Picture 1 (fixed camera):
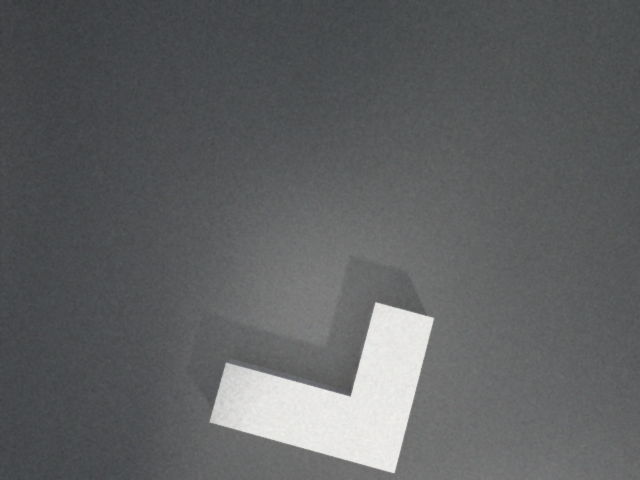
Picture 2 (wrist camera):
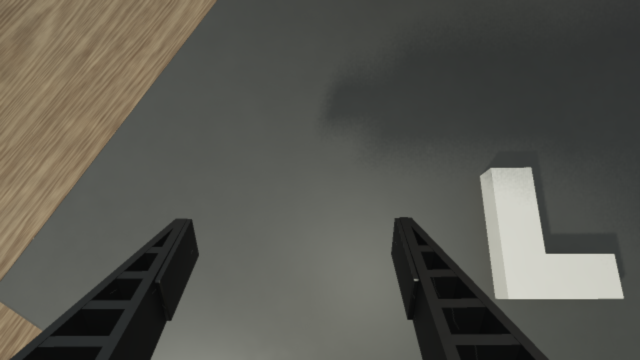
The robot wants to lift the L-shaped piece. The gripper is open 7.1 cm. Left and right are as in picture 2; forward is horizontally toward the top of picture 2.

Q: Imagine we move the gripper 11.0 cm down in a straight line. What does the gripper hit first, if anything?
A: The table
